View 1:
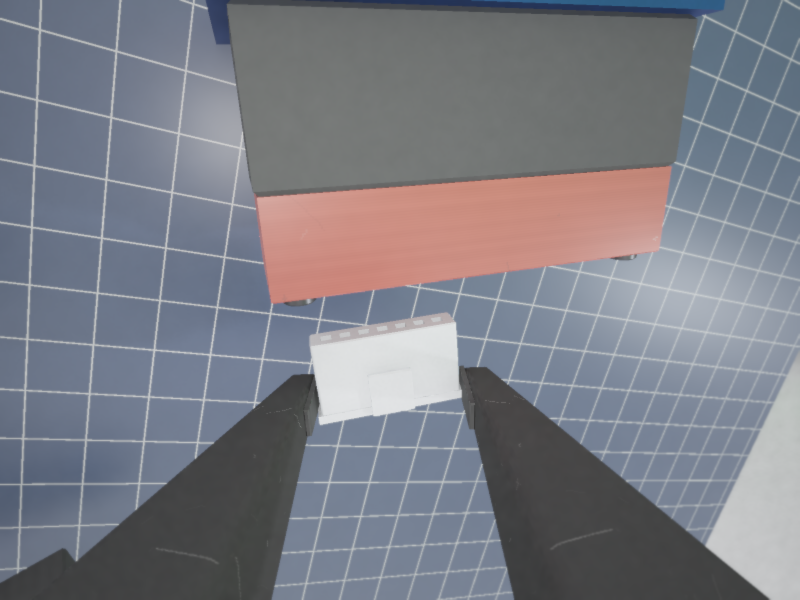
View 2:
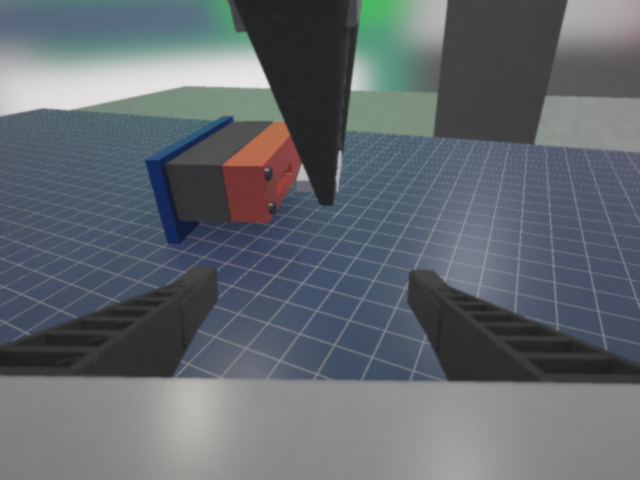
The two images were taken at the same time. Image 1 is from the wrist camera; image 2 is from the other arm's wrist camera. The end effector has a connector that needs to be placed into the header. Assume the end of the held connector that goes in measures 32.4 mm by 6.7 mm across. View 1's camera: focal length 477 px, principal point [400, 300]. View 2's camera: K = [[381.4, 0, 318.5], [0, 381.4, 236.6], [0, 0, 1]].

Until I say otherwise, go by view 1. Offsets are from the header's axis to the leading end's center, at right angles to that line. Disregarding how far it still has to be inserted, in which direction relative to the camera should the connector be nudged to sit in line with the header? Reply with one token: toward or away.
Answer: away
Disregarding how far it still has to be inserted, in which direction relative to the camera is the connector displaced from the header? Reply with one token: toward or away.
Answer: toward
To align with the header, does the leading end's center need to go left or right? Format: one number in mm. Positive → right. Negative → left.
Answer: 8.8
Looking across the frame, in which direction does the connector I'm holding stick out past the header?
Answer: To the left.
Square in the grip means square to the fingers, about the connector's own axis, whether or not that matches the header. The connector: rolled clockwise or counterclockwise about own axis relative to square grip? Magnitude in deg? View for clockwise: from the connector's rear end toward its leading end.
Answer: 10° clockwise
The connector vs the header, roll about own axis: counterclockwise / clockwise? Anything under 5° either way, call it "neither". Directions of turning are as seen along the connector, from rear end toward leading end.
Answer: counterclockwise
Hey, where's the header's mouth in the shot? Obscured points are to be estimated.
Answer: [418, 258]
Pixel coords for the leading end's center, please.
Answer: [382, 328]
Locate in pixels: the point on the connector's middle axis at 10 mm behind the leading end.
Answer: [386, 367]
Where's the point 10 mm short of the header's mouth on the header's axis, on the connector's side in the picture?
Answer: [419, 298]
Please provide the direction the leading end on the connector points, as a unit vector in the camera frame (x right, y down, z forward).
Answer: [-0.09, -0.93, -0.36]
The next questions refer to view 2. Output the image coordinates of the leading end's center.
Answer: [301, 171]
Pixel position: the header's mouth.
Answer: [284, 177]
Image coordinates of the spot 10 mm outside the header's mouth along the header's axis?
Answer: [302, 177]
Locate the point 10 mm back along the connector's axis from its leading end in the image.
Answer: [321, 171]
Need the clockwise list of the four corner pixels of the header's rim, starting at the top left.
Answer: [291, 161], [292, 173], [277, 195], [276, 182]
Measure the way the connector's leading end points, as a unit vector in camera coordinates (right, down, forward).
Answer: [-0.99, -0.02, 0.12]
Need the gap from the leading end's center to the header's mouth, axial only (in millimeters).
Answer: 12.7
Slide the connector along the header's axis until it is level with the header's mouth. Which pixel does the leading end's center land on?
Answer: [277, 170]
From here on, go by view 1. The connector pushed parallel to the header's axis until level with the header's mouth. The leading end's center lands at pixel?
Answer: [379, 274]
